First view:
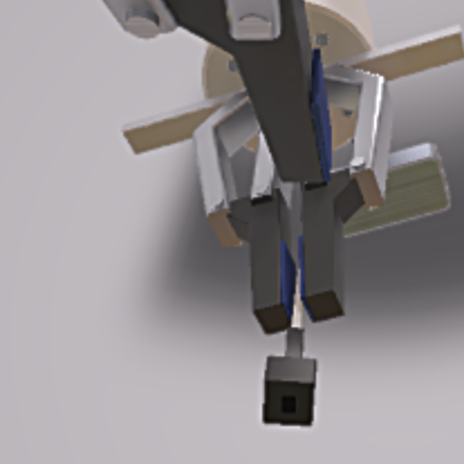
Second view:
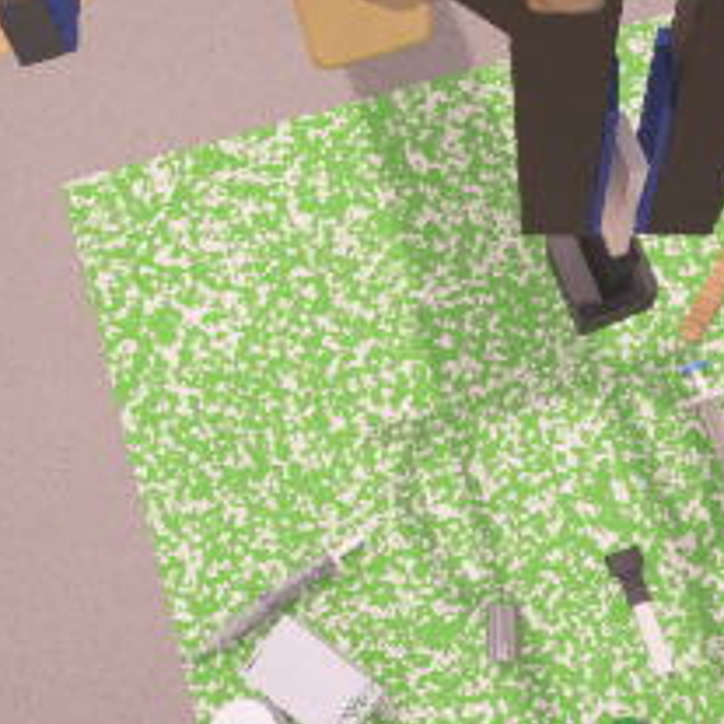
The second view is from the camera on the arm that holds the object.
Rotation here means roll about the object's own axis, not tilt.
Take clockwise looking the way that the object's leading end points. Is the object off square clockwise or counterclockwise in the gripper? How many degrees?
21.8 degrees counterclockwise
